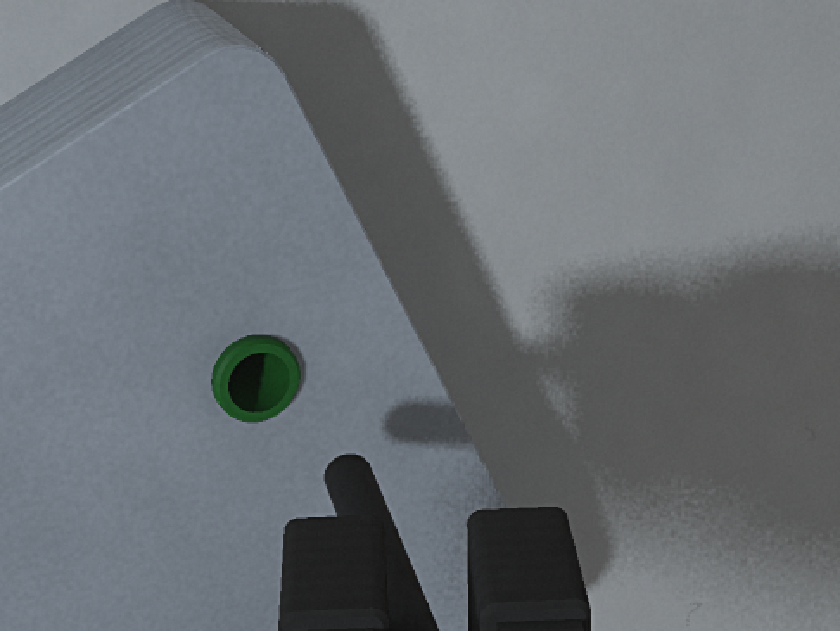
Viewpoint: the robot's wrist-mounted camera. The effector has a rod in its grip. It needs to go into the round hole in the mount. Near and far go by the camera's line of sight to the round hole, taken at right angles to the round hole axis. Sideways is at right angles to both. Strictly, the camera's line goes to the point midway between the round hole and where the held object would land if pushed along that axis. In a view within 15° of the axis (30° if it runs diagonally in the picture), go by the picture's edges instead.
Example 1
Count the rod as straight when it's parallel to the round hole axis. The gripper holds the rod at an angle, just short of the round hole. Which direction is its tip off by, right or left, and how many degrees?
Right, 9 degrees
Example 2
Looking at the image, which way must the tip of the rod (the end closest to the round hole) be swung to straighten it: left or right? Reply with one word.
left
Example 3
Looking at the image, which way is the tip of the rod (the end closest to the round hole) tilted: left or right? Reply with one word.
right
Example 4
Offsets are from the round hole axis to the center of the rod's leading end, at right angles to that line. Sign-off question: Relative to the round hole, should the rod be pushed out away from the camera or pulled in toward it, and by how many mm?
In toward the camera, 8 mm
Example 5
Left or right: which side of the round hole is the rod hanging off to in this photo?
right
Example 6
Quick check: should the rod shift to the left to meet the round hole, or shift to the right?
It should shift to the left.
